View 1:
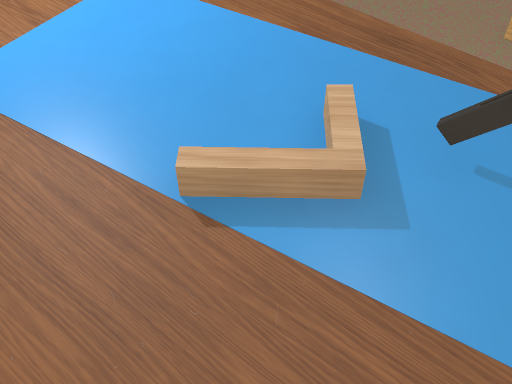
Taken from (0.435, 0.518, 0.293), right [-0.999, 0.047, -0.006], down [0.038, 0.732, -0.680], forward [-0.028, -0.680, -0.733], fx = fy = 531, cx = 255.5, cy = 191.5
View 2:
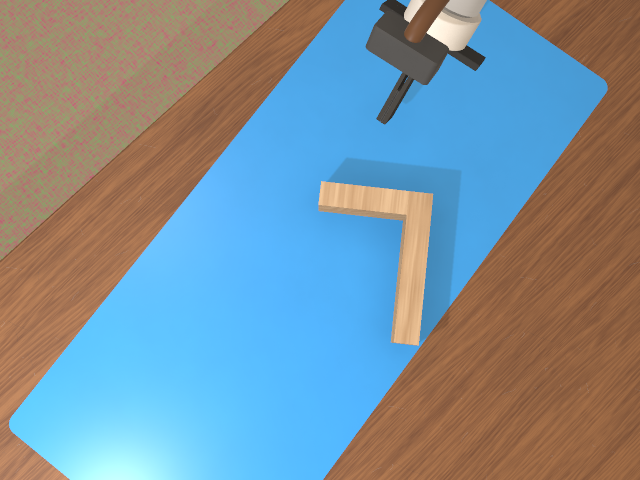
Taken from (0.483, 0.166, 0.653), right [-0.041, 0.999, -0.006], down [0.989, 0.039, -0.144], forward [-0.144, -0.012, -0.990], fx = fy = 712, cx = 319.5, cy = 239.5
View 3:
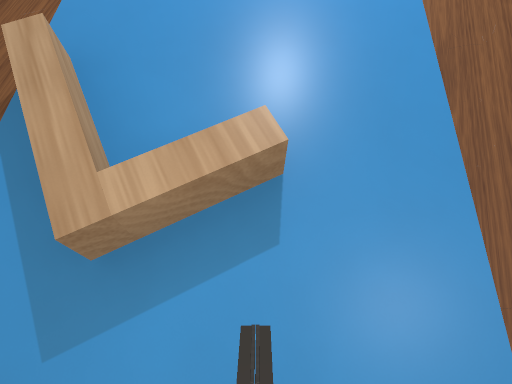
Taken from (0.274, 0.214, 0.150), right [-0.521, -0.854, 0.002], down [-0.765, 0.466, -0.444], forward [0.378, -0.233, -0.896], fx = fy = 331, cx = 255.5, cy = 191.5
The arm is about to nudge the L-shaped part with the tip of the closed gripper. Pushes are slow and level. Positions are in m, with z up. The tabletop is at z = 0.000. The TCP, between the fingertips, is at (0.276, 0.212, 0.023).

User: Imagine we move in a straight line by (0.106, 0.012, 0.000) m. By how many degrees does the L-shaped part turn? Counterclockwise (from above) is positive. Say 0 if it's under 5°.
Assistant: 0
